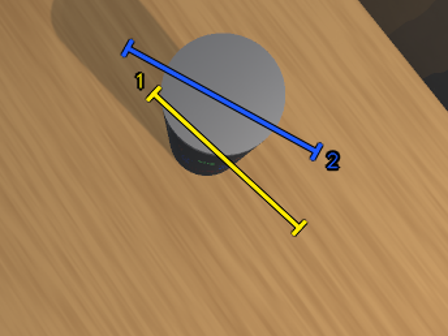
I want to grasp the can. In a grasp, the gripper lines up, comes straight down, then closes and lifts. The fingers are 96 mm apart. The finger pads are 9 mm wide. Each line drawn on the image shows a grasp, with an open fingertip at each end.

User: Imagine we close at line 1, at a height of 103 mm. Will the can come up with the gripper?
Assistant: No
